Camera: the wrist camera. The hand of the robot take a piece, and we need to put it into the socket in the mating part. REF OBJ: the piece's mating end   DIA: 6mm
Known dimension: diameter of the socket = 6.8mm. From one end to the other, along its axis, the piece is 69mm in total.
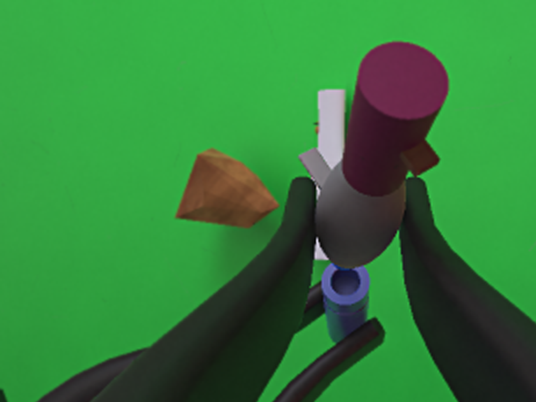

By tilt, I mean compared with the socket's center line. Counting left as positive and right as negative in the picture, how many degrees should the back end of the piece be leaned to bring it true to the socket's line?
6.9°
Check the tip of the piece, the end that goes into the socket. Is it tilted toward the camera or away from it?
Away from it
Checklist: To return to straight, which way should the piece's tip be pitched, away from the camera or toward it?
The tip should be pitched 4.8° toward the camera.
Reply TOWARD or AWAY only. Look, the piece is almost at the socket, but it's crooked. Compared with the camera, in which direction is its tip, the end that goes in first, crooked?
AWAY
